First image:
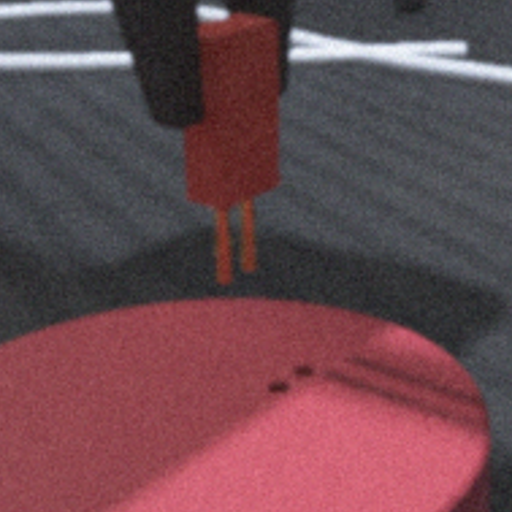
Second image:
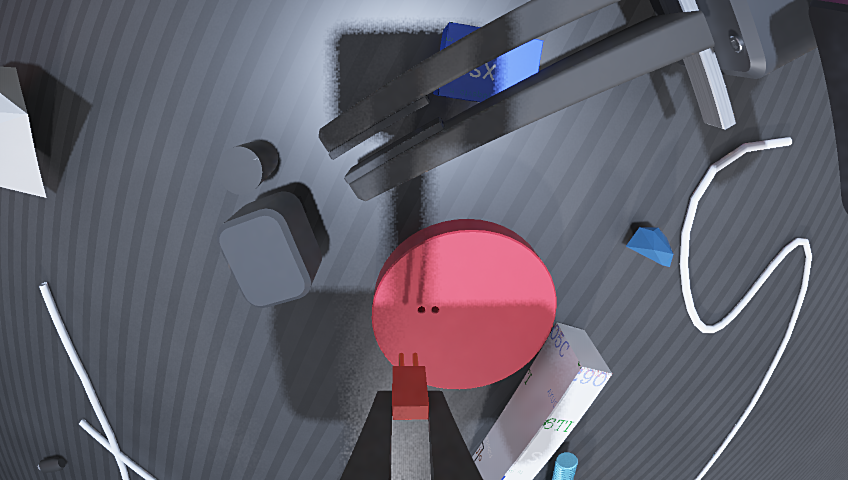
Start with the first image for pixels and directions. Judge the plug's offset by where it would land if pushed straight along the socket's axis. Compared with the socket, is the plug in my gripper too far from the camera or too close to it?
It's too far from the camera.

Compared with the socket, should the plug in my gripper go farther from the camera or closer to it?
It should go closer to the camera.

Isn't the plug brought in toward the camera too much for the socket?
No

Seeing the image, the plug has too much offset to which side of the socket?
The left

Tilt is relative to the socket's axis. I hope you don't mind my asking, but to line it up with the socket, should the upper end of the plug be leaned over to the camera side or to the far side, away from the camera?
Far side

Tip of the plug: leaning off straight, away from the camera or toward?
Away

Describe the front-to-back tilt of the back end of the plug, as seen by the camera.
Leaning toward the camera

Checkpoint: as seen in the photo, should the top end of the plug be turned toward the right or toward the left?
left
